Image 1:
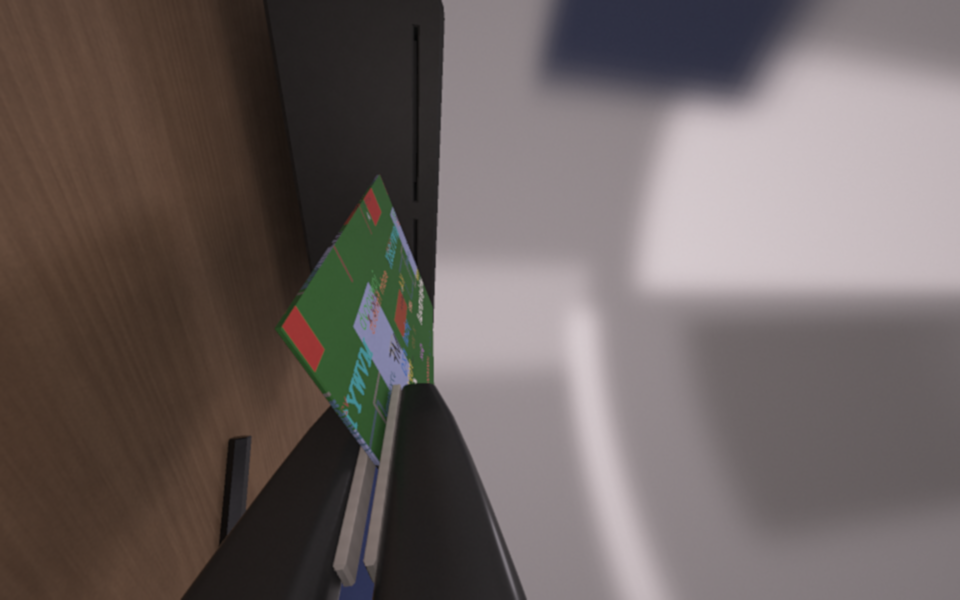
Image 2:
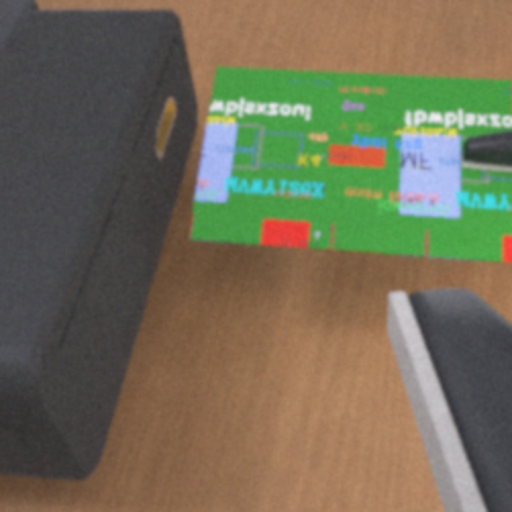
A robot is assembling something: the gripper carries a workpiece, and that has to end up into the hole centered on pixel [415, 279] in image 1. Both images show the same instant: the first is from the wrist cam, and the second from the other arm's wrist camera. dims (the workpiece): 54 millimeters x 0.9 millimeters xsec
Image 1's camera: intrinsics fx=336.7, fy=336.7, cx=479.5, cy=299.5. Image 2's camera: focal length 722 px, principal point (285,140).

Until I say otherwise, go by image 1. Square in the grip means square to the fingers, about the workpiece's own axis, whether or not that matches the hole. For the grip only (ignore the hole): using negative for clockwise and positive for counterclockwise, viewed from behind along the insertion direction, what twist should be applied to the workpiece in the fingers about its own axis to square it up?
-12°
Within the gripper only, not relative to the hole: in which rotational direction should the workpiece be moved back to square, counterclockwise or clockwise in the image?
Clockwise
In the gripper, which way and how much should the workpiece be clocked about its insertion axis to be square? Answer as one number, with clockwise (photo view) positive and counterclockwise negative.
12°
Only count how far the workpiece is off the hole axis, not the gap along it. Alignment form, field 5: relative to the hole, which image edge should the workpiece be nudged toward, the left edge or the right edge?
Right edge
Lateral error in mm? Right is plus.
-2.7 mm
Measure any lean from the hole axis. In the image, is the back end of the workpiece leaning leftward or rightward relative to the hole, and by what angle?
Leftward, 2°
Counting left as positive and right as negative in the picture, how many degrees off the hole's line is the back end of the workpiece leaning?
2°
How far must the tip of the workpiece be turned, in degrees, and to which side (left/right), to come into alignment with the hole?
2 degrees, left
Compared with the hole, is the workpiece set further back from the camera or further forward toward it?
Further forward
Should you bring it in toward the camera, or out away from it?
Out away from it
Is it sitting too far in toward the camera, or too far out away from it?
Too far in toward the camera
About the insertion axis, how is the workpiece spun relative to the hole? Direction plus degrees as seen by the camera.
CCW 20°
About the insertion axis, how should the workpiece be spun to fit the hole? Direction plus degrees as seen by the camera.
CW 20°
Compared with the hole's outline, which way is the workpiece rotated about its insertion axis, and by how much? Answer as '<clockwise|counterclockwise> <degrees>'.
counterclockwise 20
